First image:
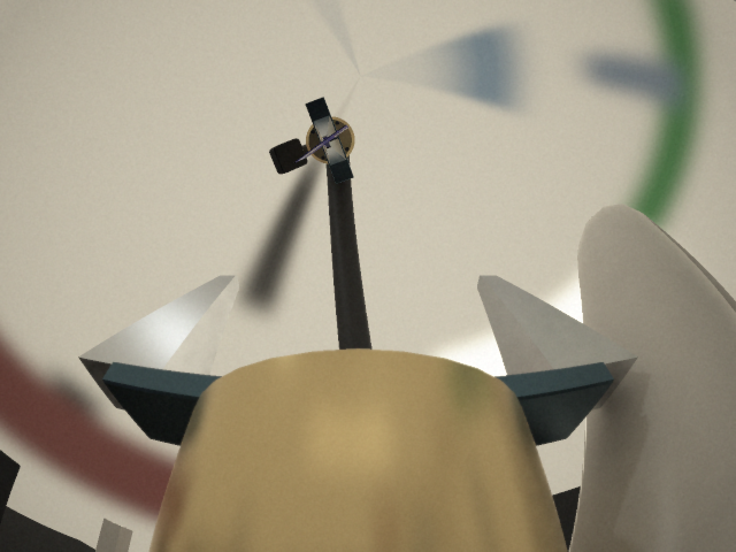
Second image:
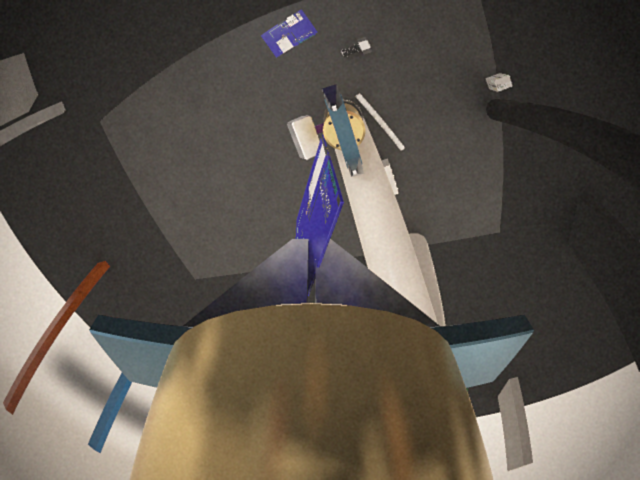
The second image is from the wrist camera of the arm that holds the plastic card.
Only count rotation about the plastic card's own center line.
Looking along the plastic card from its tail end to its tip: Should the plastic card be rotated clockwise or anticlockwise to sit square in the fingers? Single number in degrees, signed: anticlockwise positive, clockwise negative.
16
